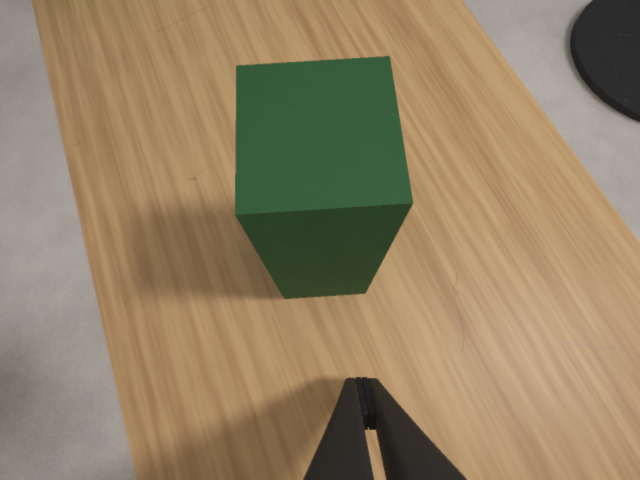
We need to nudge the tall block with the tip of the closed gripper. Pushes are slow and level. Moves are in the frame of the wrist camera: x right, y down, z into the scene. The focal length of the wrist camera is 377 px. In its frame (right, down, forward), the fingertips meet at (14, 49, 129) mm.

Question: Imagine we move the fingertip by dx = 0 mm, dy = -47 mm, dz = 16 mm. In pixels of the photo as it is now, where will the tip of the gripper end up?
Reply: (357, 246)

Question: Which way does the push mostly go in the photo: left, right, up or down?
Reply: up

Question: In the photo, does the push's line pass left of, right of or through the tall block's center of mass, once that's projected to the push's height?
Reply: Right of it

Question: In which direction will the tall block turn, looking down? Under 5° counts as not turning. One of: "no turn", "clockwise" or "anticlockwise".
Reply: anticlockwise
